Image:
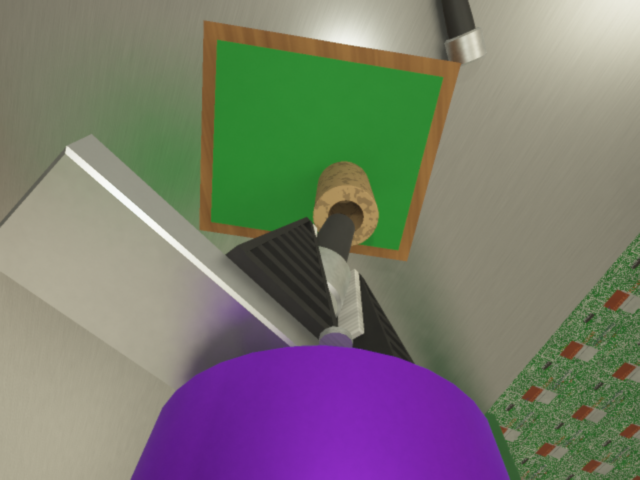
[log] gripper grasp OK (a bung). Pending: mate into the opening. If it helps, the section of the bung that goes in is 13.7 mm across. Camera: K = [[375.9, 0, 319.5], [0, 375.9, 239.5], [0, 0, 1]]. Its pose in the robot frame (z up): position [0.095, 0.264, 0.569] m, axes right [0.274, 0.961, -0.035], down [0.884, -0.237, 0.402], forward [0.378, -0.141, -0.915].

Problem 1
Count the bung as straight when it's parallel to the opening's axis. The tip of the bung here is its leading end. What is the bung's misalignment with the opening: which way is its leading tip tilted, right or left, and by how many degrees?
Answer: Right, 14 degrees
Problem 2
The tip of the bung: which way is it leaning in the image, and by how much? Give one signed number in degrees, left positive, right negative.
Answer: -14°
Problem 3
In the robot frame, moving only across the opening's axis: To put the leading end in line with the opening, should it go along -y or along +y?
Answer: +y
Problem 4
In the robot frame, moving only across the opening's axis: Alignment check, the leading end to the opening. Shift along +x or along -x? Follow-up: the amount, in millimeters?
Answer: 0 mm
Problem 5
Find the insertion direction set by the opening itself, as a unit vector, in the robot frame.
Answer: [0.00, 0.00, -1.00]
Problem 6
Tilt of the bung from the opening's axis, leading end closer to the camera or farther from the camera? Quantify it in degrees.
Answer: 10 degrees closer
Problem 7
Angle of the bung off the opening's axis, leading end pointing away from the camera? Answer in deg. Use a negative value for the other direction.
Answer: -10
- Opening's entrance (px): [345, 217]
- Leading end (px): [339, 227]
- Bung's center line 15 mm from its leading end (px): [329, 250]
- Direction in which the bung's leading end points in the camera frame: [0.27, -0.55, 0.79]
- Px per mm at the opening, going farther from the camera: 2.4
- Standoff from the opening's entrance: 10 mm
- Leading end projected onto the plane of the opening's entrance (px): [339, 217]
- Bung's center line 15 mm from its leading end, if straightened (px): [340, 244]
